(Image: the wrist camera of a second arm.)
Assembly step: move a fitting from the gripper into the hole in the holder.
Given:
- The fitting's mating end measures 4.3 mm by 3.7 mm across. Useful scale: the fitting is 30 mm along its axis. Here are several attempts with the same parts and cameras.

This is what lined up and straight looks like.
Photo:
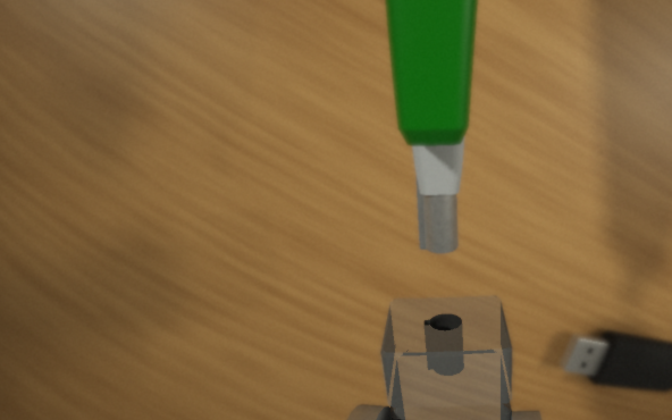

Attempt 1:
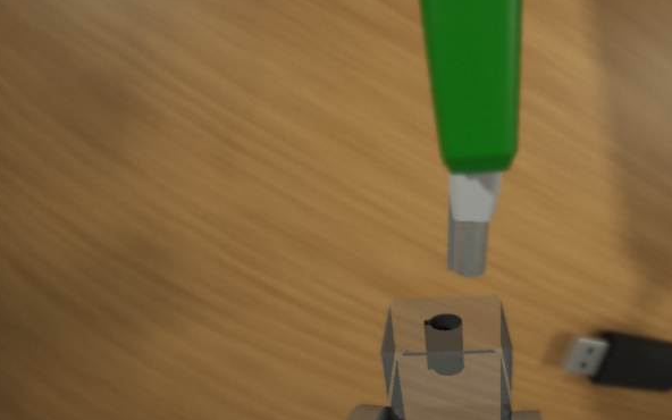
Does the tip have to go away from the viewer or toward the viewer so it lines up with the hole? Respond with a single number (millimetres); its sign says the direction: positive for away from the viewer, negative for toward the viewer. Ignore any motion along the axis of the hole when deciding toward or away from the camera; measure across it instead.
1.4

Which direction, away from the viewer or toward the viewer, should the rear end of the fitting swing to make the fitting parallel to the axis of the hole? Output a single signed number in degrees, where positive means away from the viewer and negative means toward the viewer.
5
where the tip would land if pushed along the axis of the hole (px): (470, 327)
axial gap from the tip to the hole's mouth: 7.5 mm

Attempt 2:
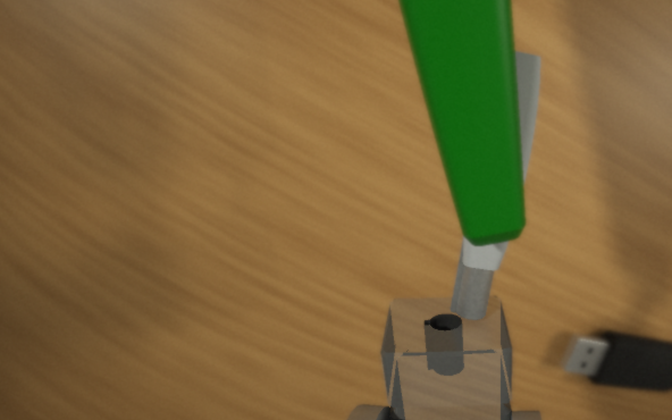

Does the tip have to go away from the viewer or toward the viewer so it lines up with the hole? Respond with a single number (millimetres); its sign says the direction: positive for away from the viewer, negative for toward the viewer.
-1.0

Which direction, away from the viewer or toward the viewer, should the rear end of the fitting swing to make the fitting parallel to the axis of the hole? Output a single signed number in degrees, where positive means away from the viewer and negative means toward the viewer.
-3
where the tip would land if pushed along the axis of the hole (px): (470, 316)
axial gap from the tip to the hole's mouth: 0.5 mm

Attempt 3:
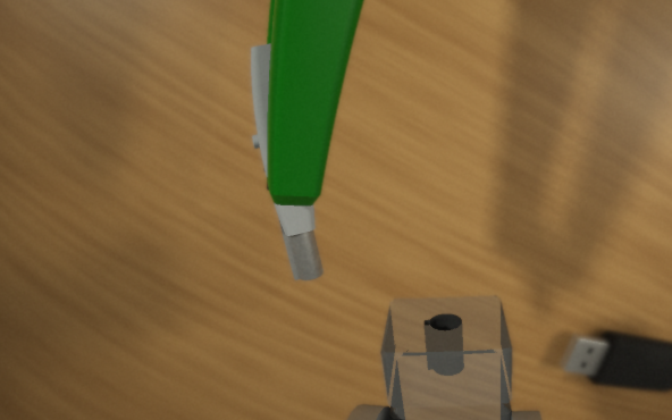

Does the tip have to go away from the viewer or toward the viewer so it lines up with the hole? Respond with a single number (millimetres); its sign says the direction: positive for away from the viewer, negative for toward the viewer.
-11.9

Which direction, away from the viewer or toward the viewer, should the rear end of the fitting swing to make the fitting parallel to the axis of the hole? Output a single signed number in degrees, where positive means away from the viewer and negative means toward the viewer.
-2
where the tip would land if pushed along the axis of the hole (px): (313, 288)
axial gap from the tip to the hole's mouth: 2.1 mm
